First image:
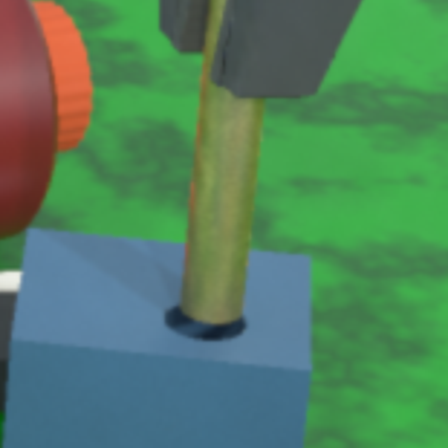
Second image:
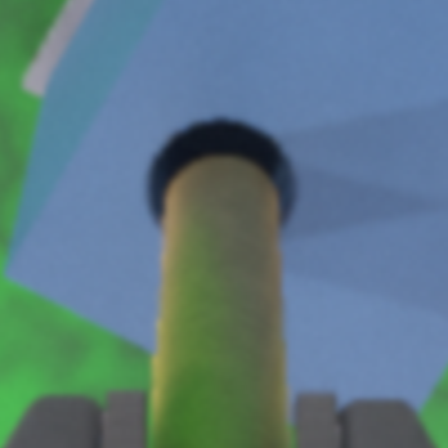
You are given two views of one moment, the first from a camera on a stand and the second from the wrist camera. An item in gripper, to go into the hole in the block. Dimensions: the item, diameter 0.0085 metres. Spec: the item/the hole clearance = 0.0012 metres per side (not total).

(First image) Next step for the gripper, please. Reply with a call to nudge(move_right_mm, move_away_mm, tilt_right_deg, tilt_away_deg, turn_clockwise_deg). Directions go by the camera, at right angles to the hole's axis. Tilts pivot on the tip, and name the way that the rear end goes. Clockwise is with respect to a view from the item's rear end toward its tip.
nudge(-0.7, -0.5, 0, 0, 0)
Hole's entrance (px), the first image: (204, 320)
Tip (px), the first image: (211, 308)
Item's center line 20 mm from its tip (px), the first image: (224, 175)
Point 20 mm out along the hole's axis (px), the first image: (217, 188)
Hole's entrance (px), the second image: (221, 189)
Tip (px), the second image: (222, 209)
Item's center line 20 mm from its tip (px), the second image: (221, 343)
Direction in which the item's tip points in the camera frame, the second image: [0.00, -0.19, 0.98]
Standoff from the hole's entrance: 1.7 mm
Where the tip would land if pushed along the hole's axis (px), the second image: (222, 200)
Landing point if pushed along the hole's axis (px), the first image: (210, 318)
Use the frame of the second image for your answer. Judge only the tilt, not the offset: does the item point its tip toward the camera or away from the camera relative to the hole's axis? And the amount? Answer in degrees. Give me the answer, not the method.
0 degrees
